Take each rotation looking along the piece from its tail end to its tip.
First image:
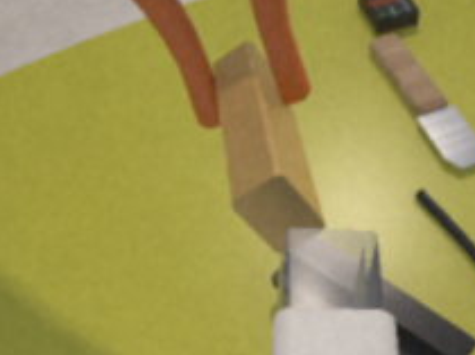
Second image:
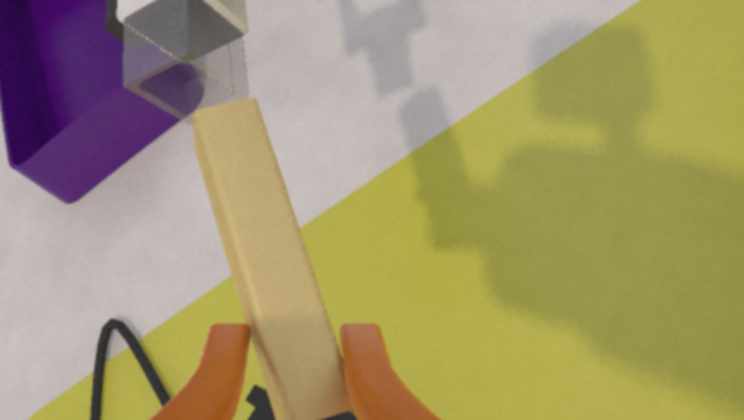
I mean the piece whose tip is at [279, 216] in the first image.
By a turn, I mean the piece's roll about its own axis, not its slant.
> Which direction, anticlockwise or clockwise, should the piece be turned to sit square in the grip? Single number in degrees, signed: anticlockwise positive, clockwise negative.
7
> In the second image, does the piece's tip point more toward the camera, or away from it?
Away
